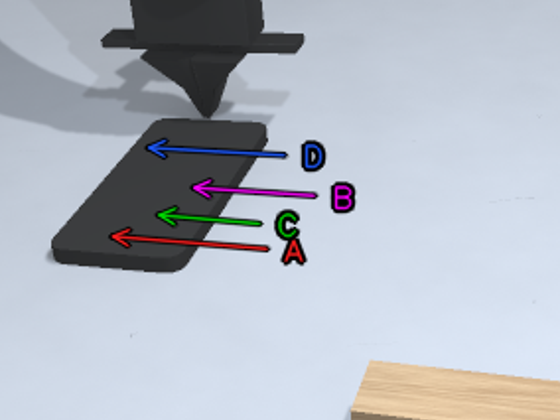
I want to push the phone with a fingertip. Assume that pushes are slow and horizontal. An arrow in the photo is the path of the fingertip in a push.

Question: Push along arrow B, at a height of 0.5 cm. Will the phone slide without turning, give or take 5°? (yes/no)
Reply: yes
